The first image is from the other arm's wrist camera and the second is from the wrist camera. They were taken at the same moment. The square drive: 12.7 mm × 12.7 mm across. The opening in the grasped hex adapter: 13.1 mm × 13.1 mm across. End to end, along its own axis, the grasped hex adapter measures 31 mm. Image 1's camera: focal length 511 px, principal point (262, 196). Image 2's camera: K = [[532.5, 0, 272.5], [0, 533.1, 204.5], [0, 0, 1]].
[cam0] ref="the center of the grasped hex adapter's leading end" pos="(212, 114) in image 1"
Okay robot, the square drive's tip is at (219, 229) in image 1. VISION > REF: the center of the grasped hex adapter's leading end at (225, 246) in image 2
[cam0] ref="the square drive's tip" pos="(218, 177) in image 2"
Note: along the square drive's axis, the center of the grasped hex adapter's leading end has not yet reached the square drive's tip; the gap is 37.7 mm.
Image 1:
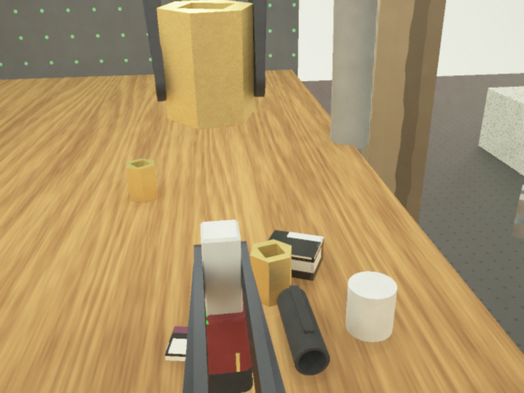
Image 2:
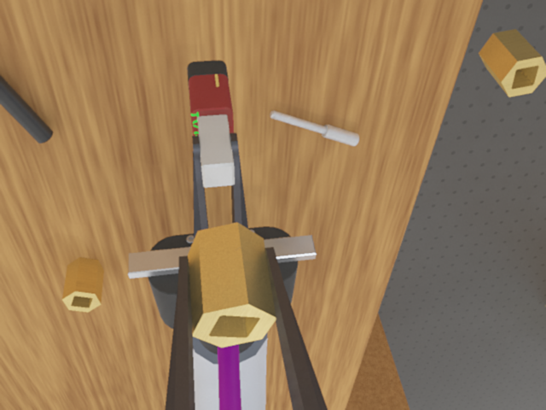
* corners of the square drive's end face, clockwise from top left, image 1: (203, 222), (234, 219), (237, 236), (203, 239)
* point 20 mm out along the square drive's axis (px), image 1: (216, 174)
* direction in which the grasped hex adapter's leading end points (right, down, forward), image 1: [0.01, 0.88, 0.47]
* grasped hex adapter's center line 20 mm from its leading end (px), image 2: (230, 295)
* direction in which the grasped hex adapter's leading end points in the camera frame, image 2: [-0.14, -0.75, 0.64]
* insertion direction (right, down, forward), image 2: [-0.14, -0.75, 0.64]
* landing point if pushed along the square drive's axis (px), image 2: (217, 169)
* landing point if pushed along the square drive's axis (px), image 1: (218, 222)

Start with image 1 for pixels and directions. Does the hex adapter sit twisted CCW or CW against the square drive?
It sits twisted 19.5° CW.

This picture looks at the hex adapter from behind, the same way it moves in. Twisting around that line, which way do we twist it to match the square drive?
Counterclockwise.

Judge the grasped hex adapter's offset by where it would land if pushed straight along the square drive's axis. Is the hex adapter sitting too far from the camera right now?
Yes

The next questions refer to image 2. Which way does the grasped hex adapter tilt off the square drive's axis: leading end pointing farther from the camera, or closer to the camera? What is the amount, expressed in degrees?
0.0°
